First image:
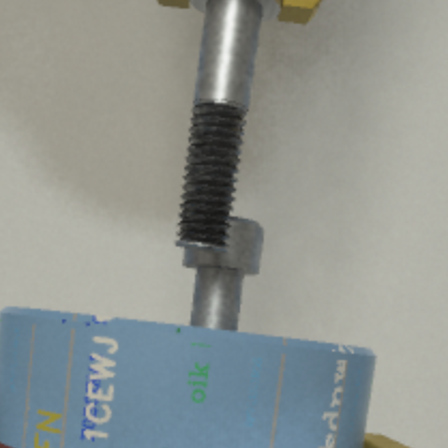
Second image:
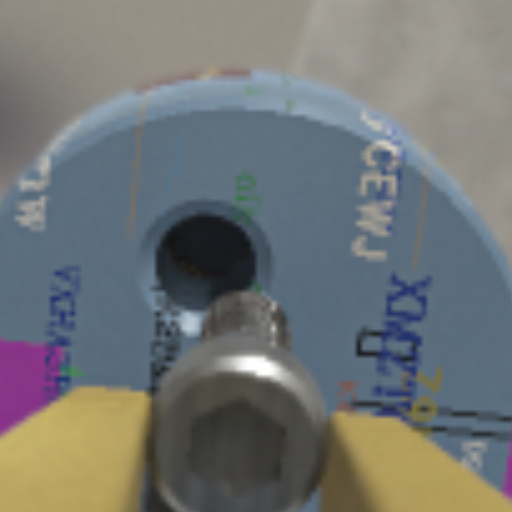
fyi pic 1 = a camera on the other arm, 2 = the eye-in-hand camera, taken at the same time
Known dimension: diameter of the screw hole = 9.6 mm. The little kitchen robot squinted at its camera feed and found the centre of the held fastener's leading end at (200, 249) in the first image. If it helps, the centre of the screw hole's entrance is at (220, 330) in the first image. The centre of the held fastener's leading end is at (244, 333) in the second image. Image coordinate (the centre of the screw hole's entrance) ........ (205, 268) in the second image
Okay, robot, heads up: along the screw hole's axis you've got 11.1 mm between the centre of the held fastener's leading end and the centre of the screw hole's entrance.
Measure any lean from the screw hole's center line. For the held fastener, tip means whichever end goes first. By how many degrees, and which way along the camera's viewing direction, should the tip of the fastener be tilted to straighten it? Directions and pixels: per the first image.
2° toward the camera
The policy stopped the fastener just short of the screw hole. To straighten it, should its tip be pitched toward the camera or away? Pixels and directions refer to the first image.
Its tip should be pitched toward the camera.
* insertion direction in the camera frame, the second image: [0.00, -0.33, 0.94]
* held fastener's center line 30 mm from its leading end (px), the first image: (232, 23)
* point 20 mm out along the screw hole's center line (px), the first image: (238, 184)
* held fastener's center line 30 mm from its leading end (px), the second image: (239, 414)
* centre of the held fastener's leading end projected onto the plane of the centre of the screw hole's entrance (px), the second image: (244, 306)
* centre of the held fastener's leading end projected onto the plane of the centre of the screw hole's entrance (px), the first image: (191, 327)
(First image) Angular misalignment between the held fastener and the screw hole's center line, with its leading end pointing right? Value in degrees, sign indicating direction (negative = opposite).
-1
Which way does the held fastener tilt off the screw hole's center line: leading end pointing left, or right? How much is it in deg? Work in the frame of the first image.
left, 1 deg
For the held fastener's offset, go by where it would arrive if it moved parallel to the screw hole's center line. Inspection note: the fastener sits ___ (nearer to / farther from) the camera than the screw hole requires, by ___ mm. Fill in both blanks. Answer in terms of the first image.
Farther from, 3.0 mm
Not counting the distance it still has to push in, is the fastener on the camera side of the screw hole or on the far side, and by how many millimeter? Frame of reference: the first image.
On the far side, 3.0 mm.
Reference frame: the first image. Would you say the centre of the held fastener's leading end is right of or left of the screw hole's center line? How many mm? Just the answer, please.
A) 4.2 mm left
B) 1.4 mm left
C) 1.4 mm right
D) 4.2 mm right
A
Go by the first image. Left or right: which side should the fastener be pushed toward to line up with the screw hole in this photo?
right
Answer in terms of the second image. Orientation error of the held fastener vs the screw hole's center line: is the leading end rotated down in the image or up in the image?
down
